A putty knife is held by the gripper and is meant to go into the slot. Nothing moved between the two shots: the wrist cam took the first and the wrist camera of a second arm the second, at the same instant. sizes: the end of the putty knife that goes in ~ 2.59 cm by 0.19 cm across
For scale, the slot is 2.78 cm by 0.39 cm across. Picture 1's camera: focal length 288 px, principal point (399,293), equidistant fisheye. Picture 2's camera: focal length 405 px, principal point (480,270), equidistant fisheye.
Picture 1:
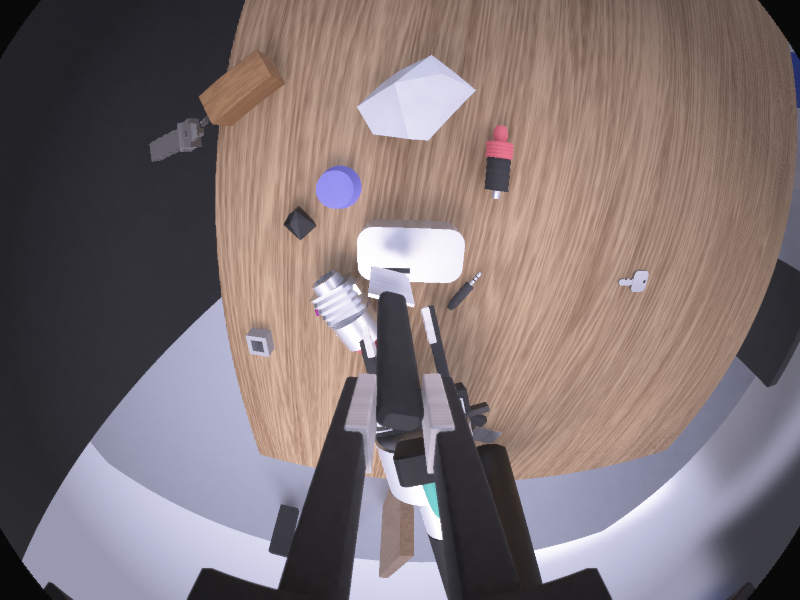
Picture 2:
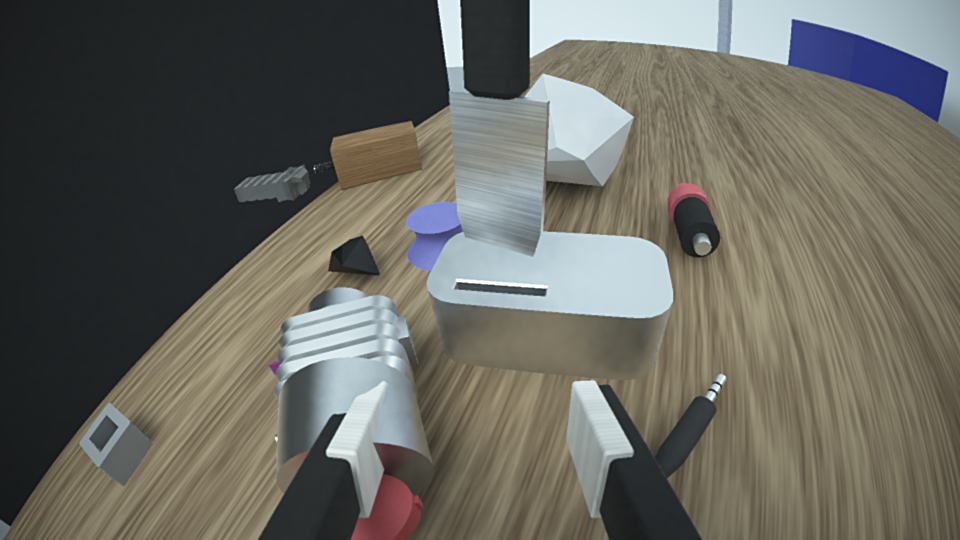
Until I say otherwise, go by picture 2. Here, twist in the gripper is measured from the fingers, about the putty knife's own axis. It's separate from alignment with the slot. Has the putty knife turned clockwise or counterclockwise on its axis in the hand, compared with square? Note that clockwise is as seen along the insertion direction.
Clockwise
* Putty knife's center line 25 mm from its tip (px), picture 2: (498,166)
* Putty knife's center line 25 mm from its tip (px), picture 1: (390,285)
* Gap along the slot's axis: 12 mm
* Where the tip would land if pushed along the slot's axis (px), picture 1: (390,264)
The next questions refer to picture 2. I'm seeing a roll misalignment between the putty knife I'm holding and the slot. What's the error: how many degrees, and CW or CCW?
15.4° CW
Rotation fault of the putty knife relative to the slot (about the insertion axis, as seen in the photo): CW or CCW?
CW
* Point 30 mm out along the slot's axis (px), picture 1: (388,288)
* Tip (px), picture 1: (389,270)
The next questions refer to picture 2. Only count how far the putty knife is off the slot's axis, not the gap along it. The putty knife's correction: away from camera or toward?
Toward the camera.
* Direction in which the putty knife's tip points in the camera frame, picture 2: [0.03, 0.78, 0.62]
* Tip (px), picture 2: (498,245)
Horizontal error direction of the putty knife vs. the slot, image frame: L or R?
R
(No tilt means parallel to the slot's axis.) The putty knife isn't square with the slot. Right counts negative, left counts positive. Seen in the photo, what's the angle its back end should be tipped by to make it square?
4.1°
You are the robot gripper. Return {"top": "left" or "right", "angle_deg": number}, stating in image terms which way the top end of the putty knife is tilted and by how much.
{"top": "right", "angle_deg": 4.1}
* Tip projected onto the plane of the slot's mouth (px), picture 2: (501,277)
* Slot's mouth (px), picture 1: (390,270)
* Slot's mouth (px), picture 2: (499,287)
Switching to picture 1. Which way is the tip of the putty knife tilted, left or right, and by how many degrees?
Left, 4.2 degrees
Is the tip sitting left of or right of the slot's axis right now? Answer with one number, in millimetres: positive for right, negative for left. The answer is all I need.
-1
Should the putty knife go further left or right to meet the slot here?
right
